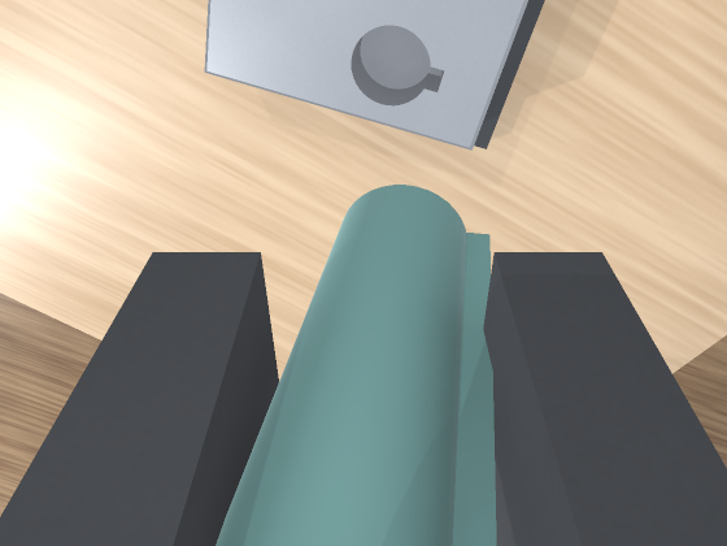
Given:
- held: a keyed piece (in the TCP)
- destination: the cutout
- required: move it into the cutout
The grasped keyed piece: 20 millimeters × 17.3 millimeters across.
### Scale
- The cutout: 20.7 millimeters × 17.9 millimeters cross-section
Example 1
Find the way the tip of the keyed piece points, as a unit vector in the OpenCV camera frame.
[0.15, -0.54, 0.82]
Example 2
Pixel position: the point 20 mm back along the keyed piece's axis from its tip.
(381, 344)
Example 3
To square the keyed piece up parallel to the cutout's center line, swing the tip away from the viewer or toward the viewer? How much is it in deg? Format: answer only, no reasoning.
1° toward
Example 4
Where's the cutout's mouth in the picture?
(390, 67)
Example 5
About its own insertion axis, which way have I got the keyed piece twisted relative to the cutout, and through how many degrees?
Counterclockwise, through 13 degrees.
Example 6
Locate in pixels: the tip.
(403, 241)
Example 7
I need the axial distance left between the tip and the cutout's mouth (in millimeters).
61.0
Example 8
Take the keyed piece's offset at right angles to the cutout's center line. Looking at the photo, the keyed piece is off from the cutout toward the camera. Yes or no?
No
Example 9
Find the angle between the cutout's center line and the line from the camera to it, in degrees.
19
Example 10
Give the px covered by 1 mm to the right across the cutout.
4.5
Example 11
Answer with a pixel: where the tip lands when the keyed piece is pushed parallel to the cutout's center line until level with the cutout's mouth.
(436, 88)
